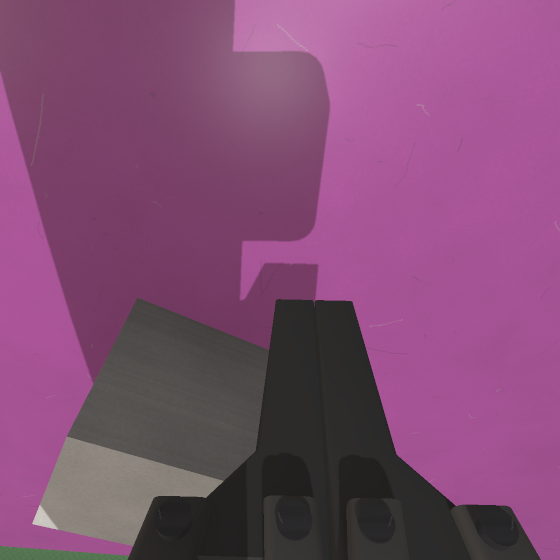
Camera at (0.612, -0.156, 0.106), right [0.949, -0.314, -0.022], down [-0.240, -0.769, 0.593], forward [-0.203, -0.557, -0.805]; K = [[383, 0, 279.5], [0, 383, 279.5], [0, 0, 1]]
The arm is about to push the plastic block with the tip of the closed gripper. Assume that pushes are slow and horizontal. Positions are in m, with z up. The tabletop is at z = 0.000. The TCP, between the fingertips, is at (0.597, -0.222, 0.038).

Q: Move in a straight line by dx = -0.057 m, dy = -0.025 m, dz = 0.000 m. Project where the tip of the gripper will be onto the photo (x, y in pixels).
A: (156, 429)

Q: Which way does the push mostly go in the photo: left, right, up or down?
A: left

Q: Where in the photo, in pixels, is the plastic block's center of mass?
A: (163, 429)

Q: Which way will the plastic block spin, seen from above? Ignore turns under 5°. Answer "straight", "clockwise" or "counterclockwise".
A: counterclockwise
